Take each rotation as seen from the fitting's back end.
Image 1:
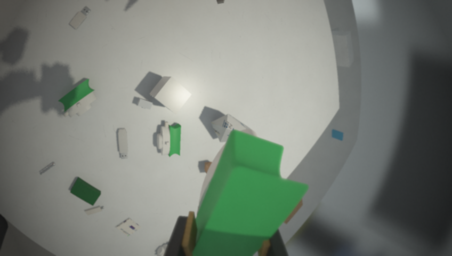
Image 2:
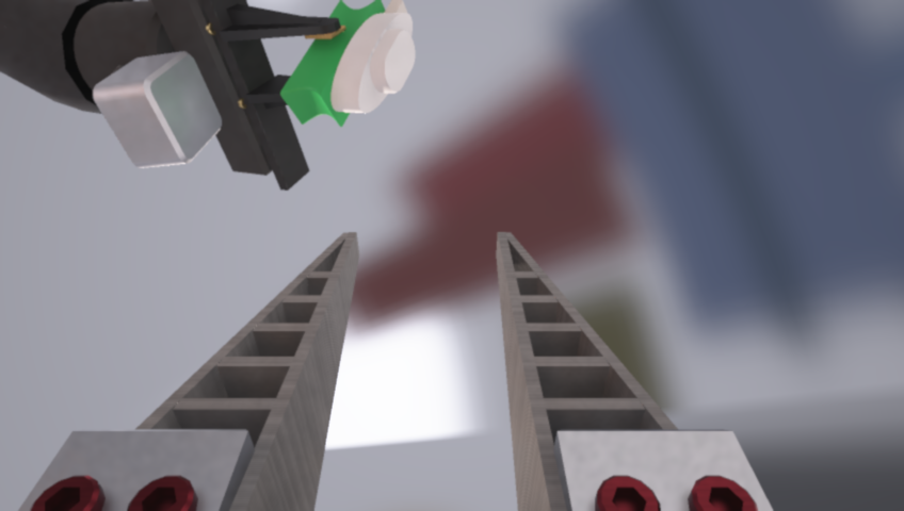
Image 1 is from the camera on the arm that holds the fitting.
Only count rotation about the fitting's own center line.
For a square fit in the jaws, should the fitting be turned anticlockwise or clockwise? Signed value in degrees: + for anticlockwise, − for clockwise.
20
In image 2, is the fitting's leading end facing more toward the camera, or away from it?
Toward
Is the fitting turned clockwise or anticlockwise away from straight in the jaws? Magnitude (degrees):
Clockwise, 20 deg
